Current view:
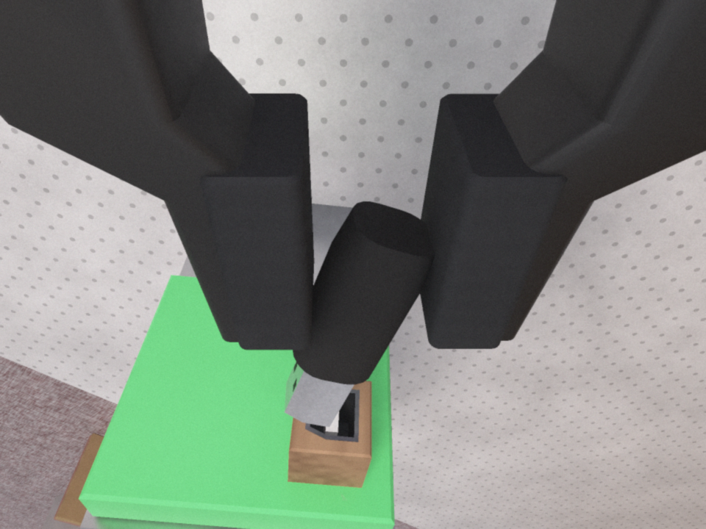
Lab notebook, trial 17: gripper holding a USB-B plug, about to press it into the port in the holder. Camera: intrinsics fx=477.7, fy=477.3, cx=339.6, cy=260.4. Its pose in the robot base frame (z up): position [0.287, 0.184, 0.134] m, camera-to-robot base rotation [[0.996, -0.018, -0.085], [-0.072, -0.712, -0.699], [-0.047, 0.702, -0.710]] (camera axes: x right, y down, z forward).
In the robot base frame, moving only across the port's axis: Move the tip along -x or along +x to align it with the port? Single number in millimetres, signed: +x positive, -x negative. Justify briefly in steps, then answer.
Move right ≈ 4.6 mm, along [0.99, -0.16, 0.04]
Move farther from the camera ≈ 4.1 mm, along [0.04, -0.01, -1.00]
x: 4.6 × 0.99 + 4.1 × 0.04 = 4.7 mm
=> +4.7
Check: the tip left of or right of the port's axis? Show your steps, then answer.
Tip at [306, 402], port at [333, 412]
Gap along the axis ≈ 10.2 mm
Pushed straight in, it lands at [304, 431]
Its miss has a component of 26.1 px left
Scale that way ≈ 5.62 px/mm
Offset = 26.1 / 5.62 = 4.6 mm
=> left
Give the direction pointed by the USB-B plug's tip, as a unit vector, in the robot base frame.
[-0.40, -0.90, 0.15]
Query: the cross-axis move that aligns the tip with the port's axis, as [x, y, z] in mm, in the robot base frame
[4.7, -0.8, -3.9]
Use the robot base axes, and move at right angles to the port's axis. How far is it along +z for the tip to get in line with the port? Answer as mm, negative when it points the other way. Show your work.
Move right ≈ 4.6 mm, along [0.99, -0.16, 0.04]
Move farther from the camera ≈ 4.1 mm, along [0.04, -0.01, -1.00]
z: 4.6 × 0.04 + 4.1 × -1.0 = -3.9 mm
=> -3.9
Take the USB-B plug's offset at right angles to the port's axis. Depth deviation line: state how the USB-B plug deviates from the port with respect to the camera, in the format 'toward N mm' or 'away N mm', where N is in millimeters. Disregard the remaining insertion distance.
toward 4.1 mm
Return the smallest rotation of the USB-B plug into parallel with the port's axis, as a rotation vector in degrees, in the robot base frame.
[9, -1, 14]
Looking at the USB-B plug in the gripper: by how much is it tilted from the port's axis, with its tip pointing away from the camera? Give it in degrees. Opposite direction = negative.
-10
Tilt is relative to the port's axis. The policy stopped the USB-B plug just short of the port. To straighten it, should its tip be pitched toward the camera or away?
Its tip should be pitched away from the camera.
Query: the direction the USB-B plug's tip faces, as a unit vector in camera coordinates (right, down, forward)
[-0.34, 0.76, 0.56]
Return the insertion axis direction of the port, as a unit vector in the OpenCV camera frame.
[-0.09, 0.71, 0.70]
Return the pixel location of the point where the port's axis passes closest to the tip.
[338, 383]
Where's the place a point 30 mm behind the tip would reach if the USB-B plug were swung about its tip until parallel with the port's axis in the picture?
[317, 273]
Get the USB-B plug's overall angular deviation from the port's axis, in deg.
17°
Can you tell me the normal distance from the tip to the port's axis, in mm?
6.2 mm
